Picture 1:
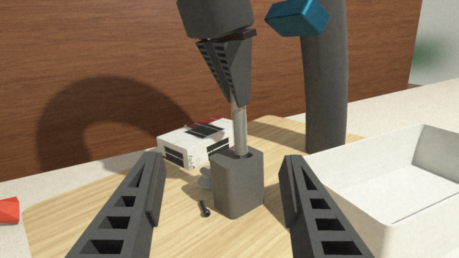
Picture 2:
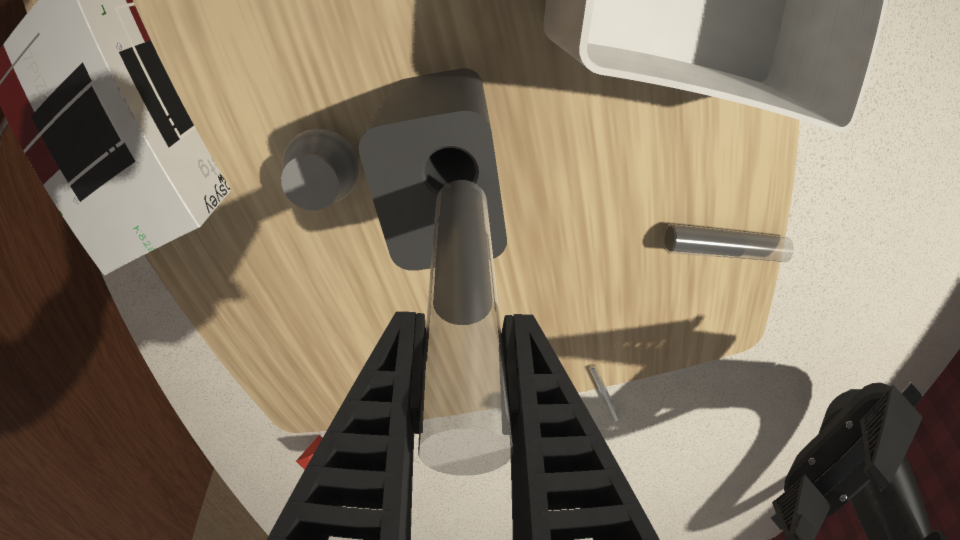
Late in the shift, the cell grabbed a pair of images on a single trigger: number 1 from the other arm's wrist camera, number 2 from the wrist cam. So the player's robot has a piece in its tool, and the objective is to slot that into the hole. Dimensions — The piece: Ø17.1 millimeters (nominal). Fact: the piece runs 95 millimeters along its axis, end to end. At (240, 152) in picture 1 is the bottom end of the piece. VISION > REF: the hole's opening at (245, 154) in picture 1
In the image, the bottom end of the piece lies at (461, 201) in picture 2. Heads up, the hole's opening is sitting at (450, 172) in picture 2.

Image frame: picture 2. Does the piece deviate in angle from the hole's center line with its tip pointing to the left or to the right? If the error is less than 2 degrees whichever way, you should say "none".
none
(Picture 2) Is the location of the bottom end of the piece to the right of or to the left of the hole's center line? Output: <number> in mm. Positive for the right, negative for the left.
+4.2
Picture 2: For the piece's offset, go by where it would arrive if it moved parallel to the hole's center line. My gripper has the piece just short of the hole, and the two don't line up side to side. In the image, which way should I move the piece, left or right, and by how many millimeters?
Left, 4.2 mm
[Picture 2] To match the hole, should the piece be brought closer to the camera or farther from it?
Closer
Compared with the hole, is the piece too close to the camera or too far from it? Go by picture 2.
Too far
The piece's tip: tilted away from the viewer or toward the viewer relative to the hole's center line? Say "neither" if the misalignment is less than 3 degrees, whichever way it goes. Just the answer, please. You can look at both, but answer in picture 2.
neither
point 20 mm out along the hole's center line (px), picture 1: (244, 140)
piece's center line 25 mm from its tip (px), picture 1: (239, 133)
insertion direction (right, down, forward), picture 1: [0.07, 0.93, 0.35]
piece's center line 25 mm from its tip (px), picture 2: (461, 241)
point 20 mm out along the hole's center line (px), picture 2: (448, 199)
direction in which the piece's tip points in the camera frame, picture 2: [-0.03, -0.60, 0.80]
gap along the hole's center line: 6.6 mm
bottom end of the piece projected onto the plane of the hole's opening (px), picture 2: (461, 192)
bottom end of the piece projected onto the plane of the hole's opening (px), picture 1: (241, 157)
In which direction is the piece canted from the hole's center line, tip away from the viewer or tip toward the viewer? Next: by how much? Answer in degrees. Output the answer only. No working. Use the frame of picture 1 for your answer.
0 degrees
